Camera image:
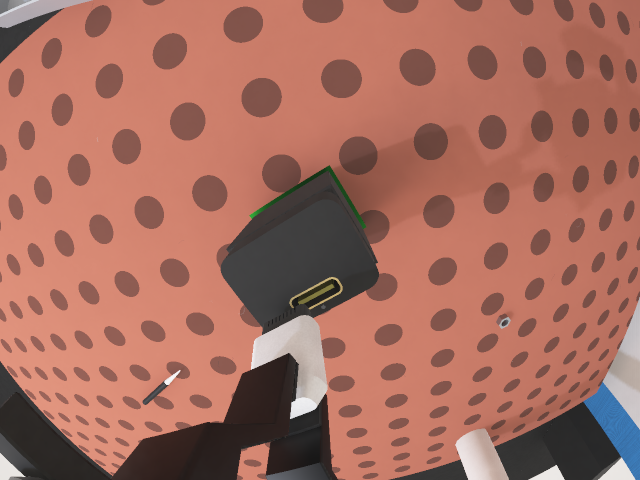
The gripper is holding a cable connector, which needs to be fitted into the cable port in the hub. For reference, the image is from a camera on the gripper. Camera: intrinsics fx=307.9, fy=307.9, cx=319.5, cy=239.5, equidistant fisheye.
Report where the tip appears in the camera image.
(286, 318)

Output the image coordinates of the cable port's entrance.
(315, 295)

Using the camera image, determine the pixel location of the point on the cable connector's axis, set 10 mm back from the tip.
(286, 334)

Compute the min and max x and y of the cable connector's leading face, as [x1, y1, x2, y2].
[260, 301, 312, 334]

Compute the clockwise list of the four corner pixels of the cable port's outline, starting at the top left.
(289, 301), (334, 277), (342, 289), (298, 313)

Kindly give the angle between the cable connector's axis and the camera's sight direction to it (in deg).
39

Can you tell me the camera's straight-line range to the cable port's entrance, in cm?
13.5 cm

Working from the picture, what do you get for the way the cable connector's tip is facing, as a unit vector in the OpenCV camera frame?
[-0.09, -0.41, 0.91]

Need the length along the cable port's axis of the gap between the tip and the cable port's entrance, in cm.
0.8

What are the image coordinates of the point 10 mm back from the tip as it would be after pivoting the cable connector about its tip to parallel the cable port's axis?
(283, 332)

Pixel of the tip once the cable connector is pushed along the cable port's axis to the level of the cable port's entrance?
(287, 309)

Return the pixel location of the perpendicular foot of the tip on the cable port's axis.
(315, 304)

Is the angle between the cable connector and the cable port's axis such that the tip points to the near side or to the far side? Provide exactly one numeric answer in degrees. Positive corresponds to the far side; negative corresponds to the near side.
-5

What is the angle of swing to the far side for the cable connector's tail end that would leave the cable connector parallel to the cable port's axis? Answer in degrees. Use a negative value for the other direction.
-5

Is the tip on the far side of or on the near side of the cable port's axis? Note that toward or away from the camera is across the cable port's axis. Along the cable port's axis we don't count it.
Far side

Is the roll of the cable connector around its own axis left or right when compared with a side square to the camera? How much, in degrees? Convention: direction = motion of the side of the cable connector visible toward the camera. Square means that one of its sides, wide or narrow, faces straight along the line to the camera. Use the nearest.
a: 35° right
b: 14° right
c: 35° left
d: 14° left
c

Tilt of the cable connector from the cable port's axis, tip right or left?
Left

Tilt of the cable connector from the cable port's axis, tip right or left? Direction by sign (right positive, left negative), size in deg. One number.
-6
